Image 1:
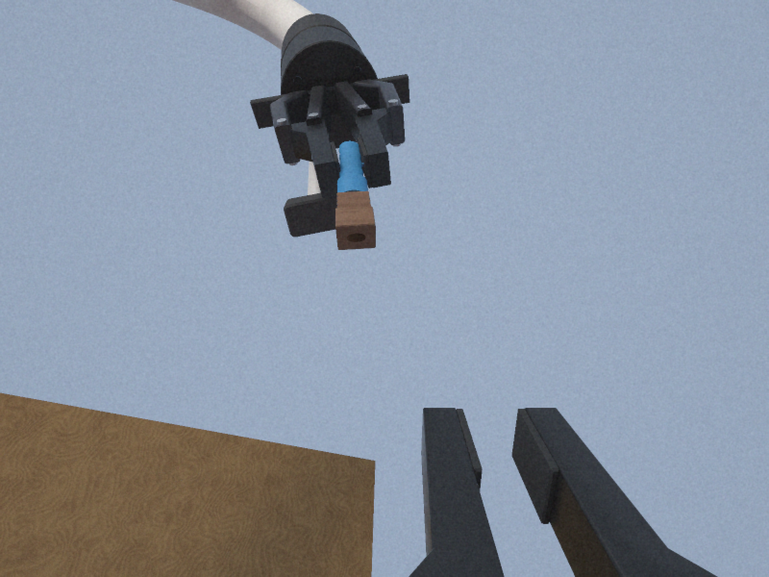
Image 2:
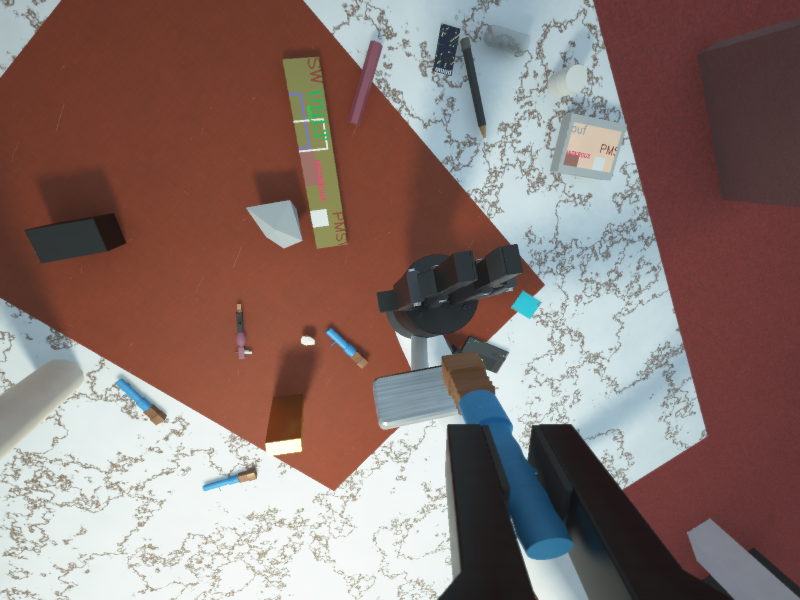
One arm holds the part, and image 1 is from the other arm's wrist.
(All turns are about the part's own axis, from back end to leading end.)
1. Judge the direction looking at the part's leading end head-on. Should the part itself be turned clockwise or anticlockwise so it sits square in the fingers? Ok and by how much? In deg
Anticlockwise, 6 degrees
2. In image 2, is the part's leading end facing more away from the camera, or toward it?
Away
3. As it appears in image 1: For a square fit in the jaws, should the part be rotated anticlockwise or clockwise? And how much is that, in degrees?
Anticlockwise, 6 degrees
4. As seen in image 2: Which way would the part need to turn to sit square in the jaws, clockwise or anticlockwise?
Clockwise
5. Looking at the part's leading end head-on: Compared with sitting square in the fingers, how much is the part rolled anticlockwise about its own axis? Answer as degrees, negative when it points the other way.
-6
